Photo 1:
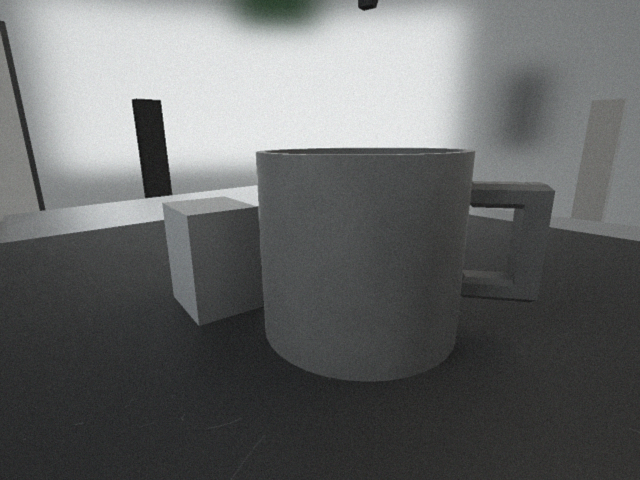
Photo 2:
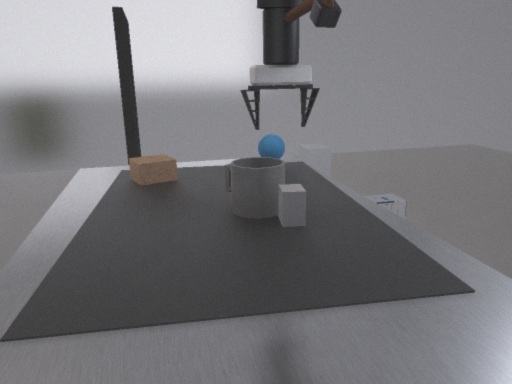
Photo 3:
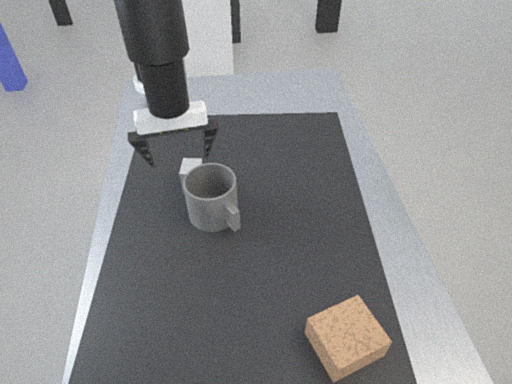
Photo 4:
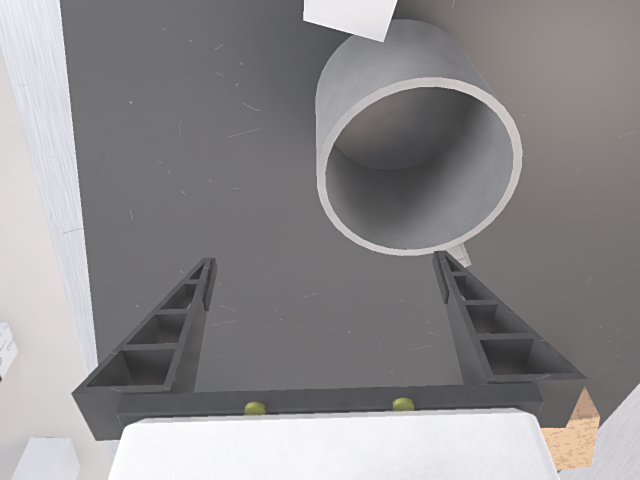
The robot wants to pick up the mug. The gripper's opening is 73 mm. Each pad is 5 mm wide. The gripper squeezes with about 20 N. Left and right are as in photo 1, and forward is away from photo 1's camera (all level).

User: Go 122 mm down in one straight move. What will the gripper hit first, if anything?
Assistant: The mug
